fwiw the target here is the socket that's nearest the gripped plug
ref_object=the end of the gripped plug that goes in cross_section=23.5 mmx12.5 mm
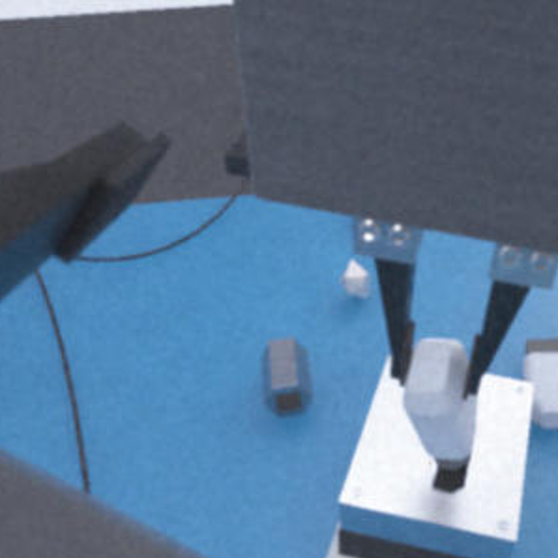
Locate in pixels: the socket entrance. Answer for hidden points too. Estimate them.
[452, 467]

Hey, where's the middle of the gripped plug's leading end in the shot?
[458, 441]

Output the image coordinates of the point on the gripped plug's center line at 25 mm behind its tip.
[446, 410]

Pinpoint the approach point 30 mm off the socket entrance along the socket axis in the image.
[462, 419]

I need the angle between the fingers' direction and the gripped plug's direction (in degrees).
22

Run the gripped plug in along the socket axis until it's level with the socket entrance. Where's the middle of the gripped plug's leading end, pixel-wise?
[452, 467]

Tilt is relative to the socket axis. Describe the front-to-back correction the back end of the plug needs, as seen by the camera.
Leaning away from the camera

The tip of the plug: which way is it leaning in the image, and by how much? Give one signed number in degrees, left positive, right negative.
-14°

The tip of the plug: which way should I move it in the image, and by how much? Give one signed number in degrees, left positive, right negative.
14°
